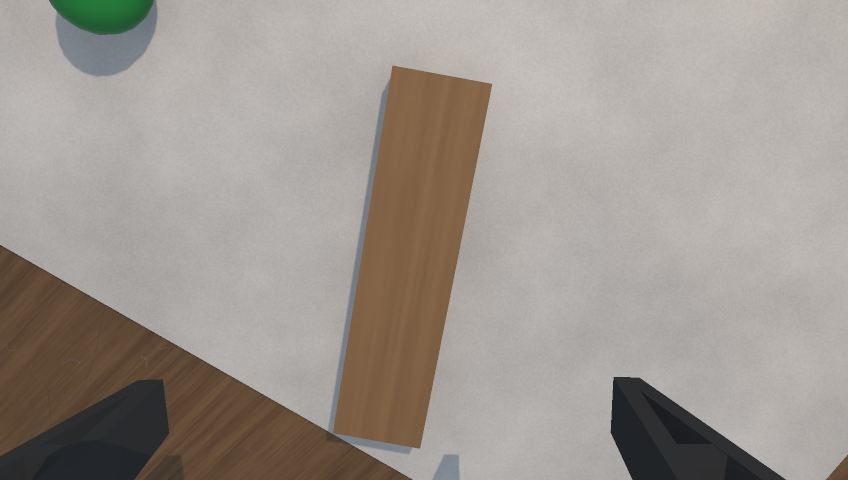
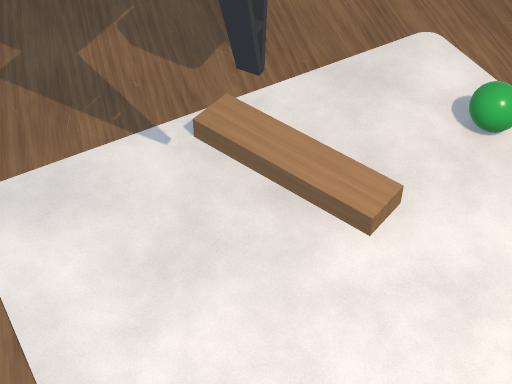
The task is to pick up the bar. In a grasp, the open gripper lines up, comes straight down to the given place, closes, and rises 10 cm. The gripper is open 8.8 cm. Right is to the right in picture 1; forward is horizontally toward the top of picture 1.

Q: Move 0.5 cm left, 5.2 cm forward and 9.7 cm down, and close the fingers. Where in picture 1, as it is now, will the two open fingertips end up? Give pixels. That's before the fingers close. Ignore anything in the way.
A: (259, 118) and (529, 113)

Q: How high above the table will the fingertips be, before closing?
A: 0.6 cm

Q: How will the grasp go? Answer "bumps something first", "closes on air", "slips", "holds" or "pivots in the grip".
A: holds

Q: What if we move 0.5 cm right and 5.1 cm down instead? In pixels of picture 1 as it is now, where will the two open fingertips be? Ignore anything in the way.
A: (259, 319) and (581, 316)

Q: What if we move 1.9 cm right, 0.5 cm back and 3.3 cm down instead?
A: (297, 362) and (653, 360)

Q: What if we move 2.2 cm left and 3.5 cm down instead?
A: (139, 337) and (487, 335)

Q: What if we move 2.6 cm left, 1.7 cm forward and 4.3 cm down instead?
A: (131, 267) and (471, 263)
